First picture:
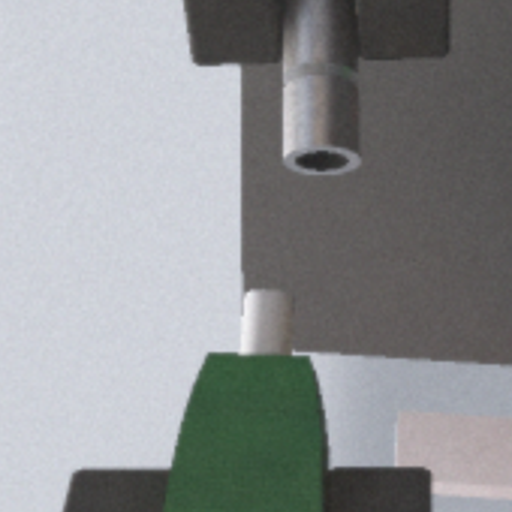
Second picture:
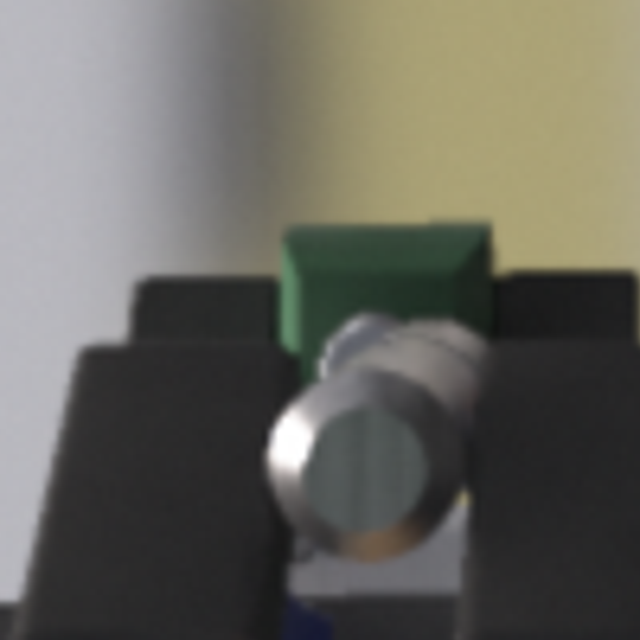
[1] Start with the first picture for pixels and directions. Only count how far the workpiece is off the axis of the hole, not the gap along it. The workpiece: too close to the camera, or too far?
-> Too far

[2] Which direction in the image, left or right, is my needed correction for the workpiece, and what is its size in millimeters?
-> Right, 5.3 mm

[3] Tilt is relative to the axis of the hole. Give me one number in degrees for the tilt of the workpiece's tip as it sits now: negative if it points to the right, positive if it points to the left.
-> -4°
